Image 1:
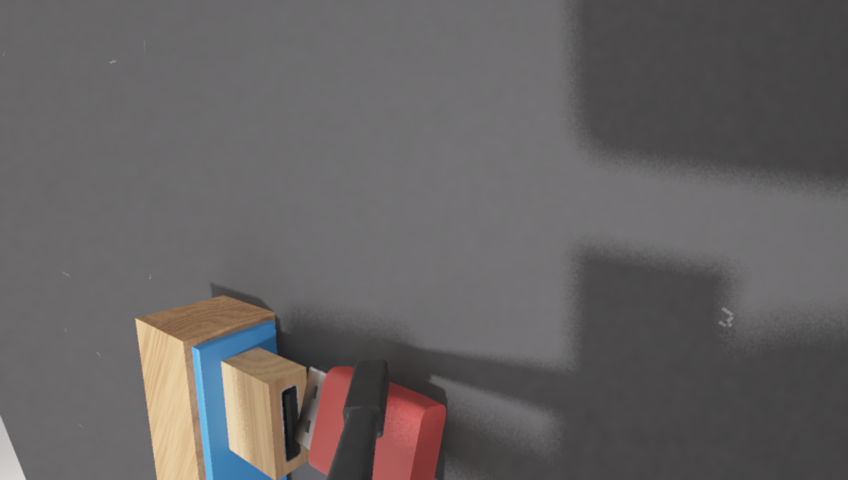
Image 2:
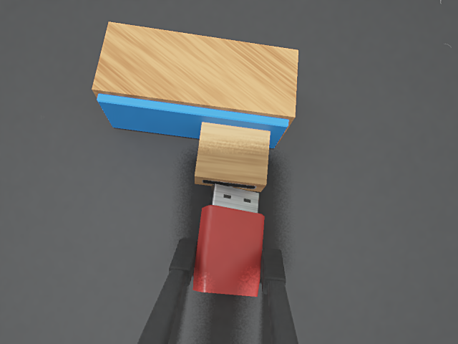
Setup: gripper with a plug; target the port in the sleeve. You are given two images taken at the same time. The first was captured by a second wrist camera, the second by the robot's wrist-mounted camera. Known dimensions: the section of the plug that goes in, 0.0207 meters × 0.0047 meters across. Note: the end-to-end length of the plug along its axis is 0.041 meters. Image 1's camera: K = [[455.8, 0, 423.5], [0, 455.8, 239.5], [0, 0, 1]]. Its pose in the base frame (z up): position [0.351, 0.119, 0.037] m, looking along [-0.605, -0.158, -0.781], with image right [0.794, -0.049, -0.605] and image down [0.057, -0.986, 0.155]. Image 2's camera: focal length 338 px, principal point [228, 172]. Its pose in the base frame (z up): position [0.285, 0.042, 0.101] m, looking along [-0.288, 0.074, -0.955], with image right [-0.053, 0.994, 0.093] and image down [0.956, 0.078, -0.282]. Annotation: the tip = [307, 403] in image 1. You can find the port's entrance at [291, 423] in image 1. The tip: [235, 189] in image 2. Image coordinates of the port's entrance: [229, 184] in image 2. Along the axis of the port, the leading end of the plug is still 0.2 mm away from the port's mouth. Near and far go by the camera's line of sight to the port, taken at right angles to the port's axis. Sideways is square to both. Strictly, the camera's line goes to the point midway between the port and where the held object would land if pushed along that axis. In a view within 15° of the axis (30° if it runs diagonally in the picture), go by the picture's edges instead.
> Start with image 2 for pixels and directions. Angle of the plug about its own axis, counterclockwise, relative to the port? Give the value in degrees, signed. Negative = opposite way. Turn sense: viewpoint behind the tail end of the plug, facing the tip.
-19

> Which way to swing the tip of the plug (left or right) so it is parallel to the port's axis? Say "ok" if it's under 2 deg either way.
ok

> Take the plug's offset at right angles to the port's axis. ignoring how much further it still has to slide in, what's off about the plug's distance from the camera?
it's too far

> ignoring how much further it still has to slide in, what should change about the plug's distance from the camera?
make it closer

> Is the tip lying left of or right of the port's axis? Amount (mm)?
Right, 2.9 mm

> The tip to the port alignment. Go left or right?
Left

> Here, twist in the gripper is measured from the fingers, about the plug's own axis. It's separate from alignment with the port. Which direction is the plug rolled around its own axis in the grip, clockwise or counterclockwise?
Clockwise
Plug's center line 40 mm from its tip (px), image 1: [421, 459]
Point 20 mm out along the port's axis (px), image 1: [342, 451]
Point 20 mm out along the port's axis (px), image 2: [223, 234]
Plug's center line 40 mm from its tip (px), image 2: [225, 290]
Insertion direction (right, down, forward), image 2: [0.10, -0.95, 0.29]
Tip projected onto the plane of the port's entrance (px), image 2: [236, 188]
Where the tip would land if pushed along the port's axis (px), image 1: [307, 402]
